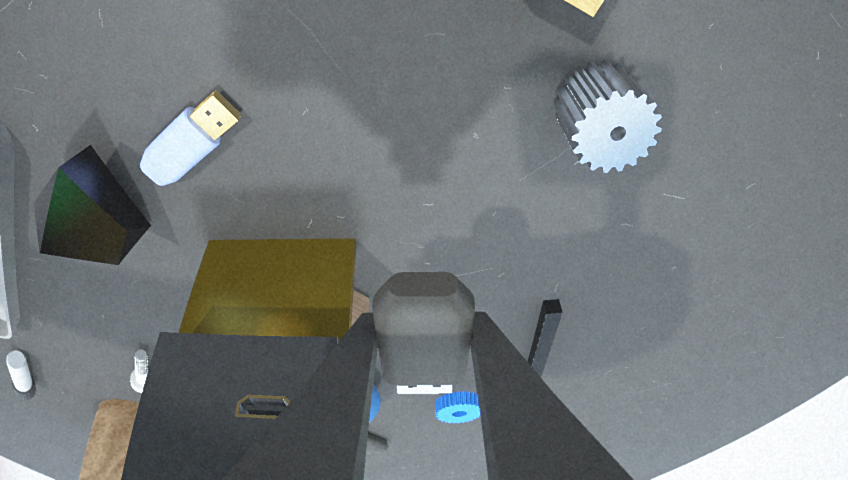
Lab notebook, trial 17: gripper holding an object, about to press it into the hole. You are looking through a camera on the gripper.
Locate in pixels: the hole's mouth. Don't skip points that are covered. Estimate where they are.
(264, 406)

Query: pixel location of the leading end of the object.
(424, 386)

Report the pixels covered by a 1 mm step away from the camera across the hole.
3.2

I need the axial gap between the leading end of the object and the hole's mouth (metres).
0.0059 m

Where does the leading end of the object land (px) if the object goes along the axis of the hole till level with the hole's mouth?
(423, 396)

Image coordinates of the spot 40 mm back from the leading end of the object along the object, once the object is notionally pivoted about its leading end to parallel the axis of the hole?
(431, 292)

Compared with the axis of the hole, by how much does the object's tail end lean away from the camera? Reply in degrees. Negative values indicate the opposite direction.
1

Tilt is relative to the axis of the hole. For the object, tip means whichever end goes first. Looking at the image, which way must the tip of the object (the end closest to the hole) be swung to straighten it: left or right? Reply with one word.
left

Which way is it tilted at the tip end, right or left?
right

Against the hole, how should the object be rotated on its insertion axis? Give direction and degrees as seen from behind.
Anticlockwise 2°

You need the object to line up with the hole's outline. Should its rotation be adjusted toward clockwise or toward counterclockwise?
It should be adjusted toward counterclockwise.

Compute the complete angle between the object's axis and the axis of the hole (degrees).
2°
